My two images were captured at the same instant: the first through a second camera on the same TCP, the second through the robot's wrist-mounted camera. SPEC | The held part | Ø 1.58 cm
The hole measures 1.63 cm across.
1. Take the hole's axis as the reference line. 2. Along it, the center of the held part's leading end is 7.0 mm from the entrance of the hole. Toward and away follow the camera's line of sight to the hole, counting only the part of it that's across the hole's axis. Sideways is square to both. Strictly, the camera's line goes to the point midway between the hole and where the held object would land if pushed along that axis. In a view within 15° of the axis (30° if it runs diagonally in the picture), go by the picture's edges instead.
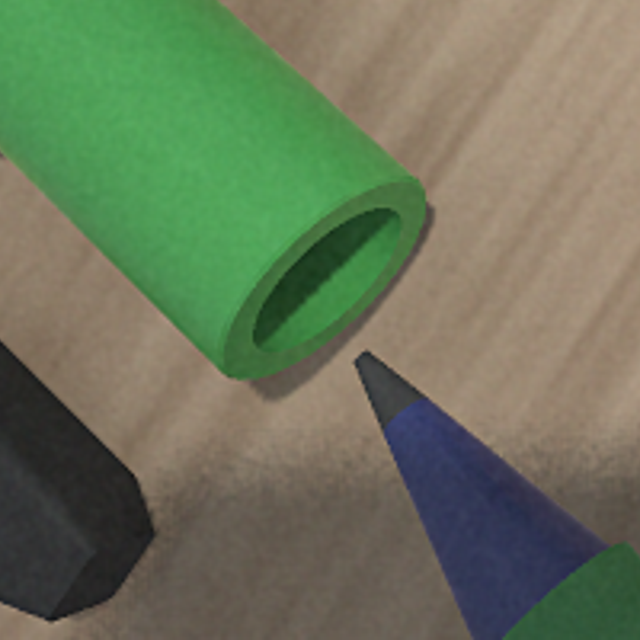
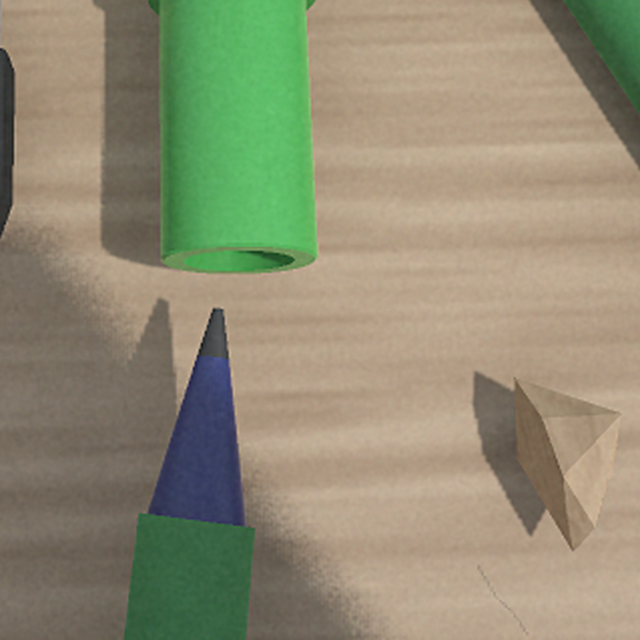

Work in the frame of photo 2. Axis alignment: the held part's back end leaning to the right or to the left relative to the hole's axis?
Left
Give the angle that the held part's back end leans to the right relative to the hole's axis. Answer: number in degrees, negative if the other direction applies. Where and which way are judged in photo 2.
-7
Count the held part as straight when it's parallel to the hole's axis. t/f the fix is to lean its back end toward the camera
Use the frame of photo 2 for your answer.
false
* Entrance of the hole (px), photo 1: (330, 279)
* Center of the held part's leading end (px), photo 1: (361, 356)
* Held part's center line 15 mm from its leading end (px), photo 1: (458, 485)
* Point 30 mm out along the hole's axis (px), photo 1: (561, 499)
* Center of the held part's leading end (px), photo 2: (217, 309)
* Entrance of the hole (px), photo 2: (238, 261)
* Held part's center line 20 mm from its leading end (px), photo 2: (203, 452)
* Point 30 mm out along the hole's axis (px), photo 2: (244, 476)
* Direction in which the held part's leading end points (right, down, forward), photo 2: [0.12, -0.93, 0.34]
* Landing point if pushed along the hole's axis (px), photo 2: (217, 261)
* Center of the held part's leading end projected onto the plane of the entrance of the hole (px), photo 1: (310, 307)
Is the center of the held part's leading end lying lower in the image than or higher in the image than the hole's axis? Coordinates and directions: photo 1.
Lower
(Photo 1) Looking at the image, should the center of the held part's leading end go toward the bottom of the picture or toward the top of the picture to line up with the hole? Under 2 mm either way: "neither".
Up
